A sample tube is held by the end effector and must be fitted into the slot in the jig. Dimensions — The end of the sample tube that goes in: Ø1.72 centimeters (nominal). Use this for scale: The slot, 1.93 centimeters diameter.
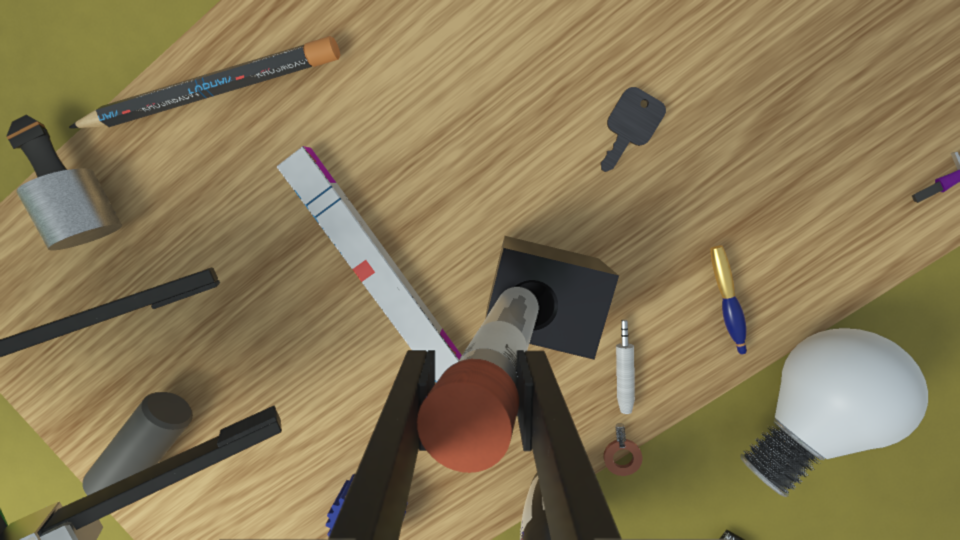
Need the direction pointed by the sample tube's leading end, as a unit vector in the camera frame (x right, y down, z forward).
[0.18, -0.18, 0.97]
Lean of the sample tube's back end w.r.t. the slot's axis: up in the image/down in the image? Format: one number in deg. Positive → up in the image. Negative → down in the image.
-1
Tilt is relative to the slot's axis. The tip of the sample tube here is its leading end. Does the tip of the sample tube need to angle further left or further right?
Further left
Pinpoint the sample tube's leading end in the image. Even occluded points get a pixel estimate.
(517, 306)
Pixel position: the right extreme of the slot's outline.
(554, 305)
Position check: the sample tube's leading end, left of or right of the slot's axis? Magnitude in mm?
Left, 6.0 mm
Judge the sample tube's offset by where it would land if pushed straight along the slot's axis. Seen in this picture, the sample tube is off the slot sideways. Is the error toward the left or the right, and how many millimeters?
Toward the left, 6.0 mm
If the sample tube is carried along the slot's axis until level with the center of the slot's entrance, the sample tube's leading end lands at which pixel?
(517, 304)
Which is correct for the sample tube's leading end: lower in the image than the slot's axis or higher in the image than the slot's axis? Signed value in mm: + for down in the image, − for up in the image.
-0.4
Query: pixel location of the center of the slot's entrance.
(531, 305)
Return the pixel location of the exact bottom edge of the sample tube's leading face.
(517, 324)
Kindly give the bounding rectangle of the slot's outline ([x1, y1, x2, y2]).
[509, 283, 554, 327]
